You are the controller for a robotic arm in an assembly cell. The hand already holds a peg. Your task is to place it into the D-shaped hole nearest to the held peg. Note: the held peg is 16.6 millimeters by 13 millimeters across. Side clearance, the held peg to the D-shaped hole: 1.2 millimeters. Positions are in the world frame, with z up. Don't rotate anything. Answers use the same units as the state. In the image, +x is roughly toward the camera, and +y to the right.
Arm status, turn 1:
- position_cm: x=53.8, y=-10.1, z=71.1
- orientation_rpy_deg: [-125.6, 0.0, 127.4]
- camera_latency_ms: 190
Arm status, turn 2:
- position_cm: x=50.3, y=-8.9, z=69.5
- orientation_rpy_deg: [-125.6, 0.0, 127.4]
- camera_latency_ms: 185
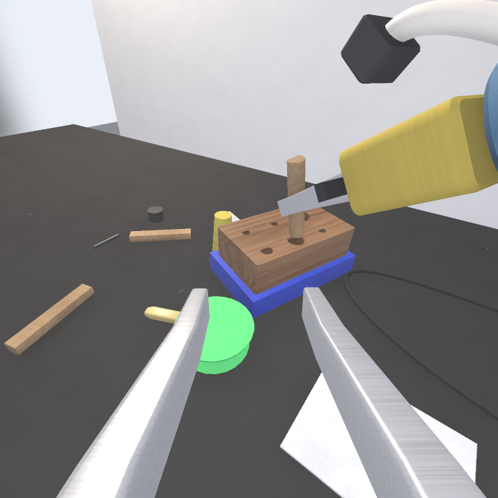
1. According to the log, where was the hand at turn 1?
x=53.8, y=-10.1, z=71.1

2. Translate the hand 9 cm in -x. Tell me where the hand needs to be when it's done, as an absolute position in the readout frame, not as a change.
x=41.3, y=-8.9, z=69.5

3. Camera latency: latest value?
185 ms
